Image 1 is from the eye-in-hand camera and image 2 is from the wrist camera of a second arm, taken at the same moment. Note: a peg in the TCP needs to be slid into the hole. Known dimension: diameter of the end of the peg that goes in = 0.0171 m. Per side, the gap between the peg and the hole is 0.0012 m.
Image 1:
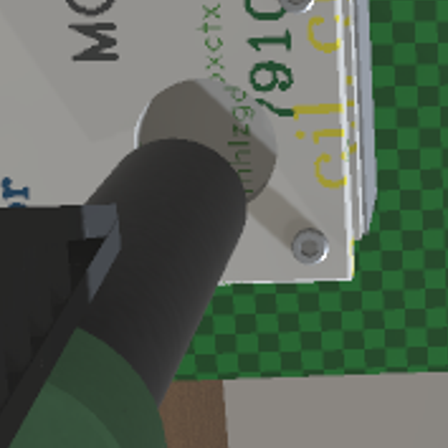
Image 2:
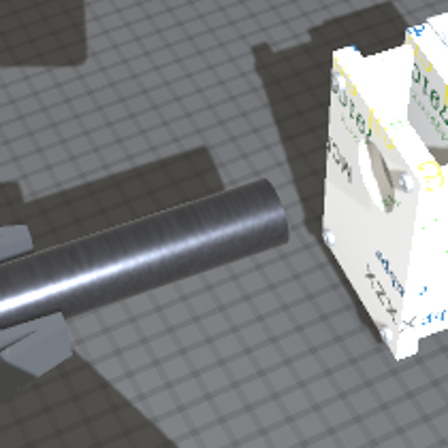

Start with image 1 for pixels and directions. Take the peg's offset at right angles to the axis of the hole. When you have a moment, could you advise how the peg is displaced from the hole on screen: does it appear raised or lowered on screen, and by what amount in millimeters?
Lowered, 0.8 mm

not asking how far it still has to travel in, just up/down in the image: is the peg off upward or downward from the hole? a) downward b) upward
a

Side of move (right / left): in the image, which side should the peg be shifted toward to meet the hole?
Left
